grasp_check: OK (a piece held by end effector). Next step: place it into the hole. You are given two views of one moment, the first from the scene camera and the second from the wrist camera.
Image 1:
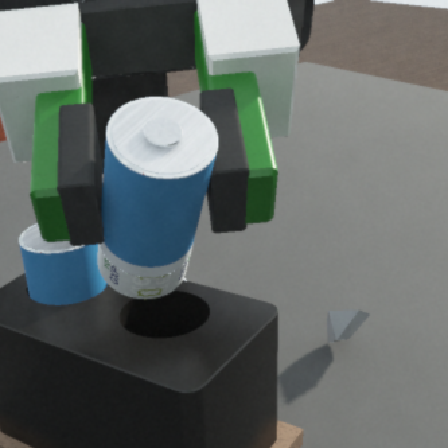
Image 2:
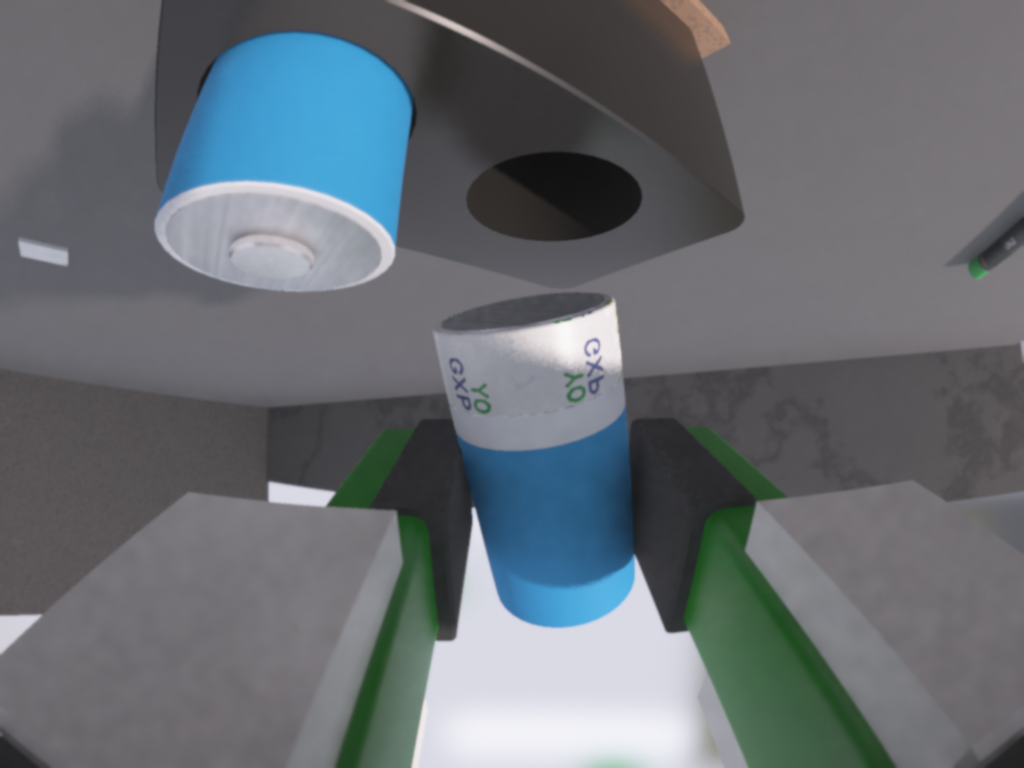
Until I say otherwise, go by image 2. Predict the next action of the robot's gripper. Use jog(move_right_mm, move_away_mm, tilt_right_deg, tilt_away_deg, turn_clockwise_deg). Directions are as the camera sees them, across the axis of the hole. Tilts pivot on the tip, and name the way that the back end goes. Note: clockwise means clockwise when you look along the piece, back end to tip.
jog(5.1, 0.7, -8, -28, 0)
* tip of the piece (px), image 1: (142, 262)
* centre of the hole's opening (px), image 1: (164, 313)
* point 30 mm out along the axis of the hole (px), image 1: (156, 221)
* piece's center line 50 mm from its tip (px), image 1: (162, 135)
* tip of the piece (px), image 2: (522, 308)
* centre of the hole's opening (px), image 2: (554, 203)
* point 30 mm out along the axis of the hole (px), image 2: (559, 395)
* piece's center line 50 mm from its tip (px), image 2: (565, 577)
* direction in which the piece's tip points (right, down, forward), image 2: [-0.17, -0.93, -0.31]
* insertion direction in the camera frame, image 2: [0.00, -0.99, 0.15]
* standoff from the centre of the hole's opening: 17.7 mm
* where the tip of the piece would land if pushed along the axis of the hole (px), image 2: (521, 201)
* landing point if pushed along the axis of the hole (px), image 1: (147, 313)
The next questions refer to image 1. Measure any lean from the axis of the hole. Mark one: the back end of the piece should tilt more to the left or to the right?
left
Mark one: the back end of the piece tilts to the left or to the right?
right
